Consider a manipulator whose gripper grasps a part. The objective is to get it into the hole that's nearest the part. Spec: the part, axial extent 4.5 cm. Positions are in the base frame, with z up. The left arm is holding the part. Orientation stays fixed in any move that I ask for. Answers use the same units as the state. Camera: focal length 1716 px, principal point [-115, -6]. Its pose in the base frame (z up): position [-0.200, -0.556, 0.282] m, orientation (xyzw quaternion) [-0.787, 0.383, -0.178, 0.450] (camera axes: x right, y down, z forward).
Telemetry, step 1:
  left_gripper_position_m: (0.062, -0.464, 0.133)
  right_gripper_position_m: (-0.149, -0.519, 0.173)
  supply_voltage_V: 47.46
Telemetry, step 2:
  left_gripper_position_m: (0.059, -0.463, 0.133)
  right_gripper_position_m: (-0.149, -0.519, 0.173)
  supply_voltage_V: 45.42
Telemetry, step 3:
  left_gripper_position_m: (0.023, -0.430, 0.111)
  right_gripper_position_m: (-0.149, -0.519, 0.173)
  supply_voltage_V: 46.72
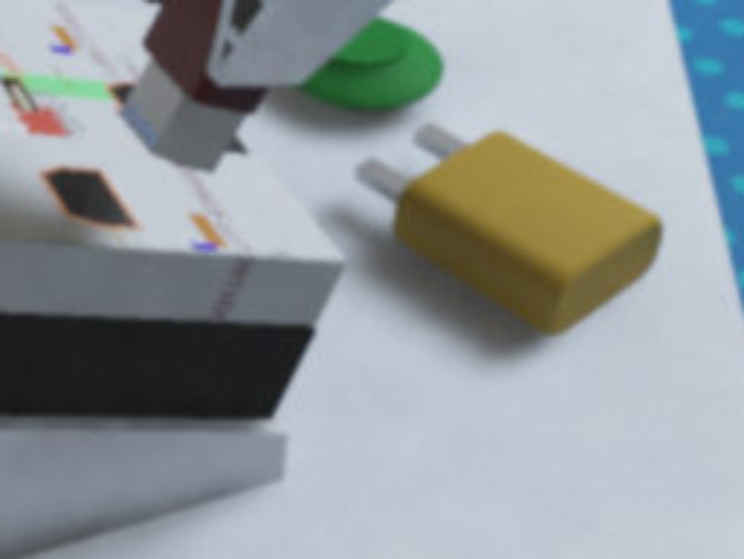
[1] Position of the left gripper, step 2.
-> (0.059, -0.463, 0.133)
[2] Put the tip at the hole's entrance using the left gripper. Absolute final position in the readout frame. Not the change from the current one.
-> (0.021, -0.415, 0.093)
